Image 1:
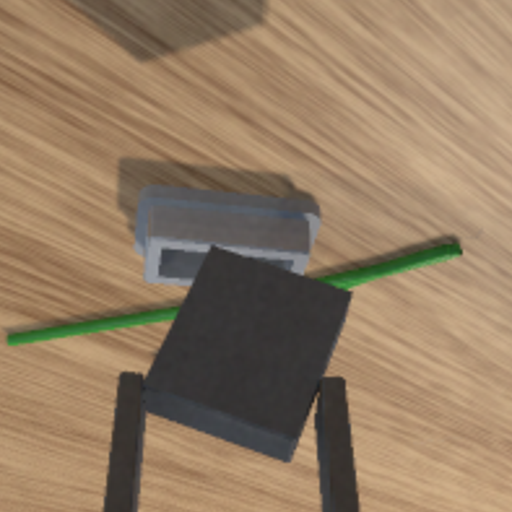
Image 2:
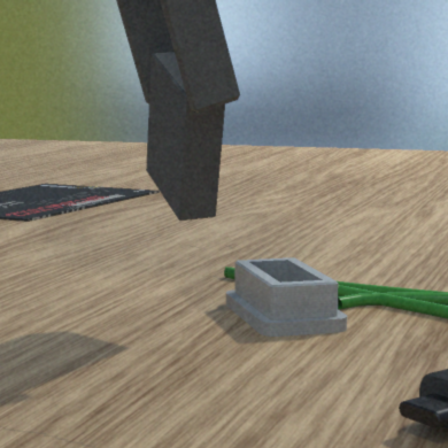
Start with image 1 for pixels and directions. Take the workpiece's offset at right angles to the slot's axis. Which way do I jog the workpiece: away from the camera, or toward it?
away
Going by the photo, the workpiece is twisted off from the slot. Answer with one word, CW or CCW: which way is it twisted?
CCW
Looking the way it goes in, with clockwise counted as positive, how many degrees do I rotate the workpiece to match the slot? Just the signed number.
+7
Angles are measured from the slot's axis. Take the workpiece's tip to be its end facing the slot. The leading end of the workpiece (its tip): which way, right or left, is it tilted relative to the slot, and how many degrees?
Right, 20°
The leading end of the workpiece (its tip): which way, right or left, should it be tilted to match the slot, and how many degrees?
Left, 20°
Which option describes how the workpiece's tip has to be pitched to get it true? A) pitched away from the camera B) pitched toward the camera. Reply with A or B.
B
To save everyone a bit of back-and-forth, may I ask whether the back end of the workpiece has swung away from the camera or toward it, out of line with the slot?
Toward
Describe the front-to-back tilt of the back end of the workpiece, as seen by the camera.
Leaning toward the camera
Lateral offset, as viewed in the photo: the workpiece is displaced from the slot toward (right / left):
Right
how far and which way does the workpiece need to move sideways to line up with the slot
9.1 mm left
